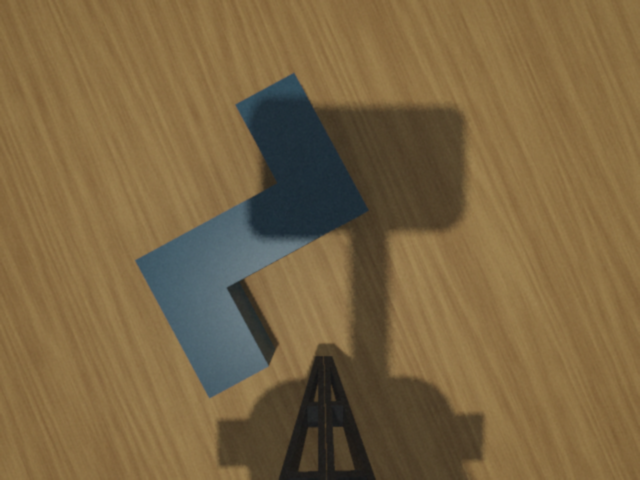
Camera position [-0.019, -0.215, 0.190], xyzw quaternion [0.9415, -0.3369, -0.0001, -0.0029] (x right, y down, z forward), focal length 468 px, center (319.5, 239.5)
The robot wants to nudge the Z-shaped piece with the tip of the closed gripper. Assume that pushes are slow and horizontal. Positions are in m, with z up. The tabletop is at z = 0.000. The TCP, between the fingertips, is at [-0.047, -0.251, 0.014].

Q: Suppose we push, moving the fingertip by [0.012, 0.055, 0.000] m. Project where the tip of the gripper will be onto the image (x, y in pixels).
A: [254, 228]

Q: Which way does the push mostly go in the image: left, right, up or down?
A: up

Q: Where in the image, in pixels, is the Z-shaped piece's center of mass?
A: [256, 235]

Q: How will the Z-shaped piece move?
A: It slides along with almost no turn.
